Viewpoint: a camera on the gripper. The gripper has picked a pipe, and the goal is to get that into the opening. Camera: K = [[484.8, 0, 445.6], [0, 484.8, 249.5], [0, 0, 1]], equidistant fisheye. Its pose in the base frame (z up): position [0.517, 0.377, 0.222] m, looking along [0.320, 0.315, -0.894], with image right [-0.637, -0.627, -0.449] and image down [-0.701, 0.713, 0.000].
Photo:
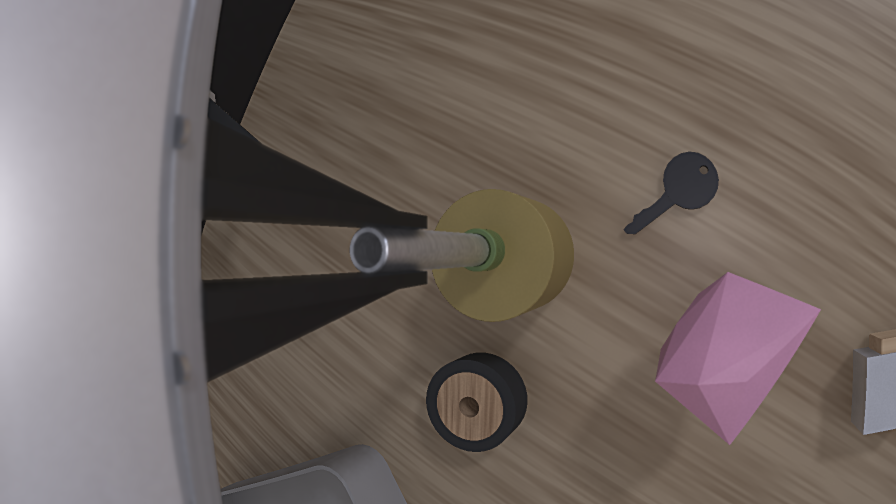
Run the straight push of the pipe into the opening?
Yes. It's lined up and straight, so guide it straight in.
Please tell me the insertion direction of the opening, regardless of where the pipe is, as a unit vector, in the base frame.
[0.00, 0.00, -1.00]
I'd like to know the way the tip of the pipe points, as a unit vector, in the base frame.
[0.00, 0.00, -1.00]
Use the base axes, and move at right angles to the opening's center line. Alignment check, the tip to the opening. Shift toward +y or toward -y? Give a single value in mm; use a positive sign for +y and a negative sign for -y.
0
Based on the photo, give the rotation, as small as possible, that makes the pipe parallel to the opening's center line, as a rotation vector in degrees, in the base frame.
[0, 0, 0]
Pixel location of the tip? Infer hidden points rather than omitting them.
x=473, y=250
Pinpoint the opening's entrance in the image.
x=475, y=250
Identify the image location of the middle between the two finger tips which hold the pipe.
x=414, y=250
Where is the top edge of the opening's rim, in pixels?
x=475, y=233
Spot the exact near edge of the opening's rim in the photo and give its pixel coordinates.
x=490, y=250
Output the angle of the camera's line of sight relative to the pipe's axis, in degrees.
23.4°
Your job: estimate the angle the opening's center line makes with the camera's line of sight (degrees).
23.2°
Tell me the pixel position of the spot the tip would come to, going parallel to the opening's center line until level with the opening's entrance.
x=475, y=250
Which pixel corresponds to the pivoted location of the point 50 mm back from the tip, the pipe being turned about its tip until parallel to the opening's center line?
x=405, y=250
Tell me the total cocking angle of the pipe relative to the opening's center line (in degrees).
0.0°
